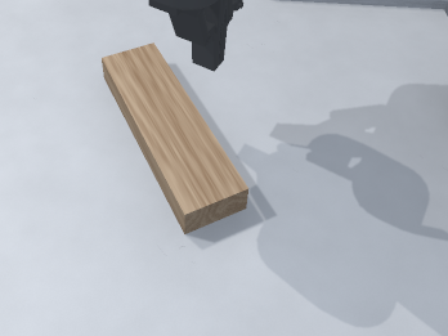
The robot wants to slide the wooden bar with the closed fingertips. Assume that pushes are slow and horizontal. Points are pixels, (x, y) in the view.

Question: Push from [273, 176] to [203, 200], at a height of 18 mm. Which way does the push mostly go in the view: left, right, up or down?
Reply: left

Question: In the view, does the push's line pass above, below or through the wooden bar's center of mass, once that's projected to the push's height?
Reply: Below it

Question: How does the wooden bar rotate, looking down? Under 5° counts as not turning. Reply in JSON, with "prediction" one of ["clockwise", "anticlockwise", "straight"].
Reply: {"prediction": "clockwise"}
